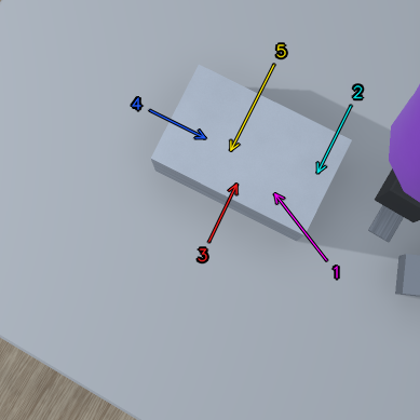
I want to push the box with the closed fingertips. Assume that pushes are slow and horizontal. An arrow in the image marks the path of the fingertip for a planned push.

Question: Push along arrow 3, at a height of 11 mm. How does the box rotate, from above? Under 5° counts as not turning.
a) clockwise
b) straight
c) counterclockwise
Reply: b
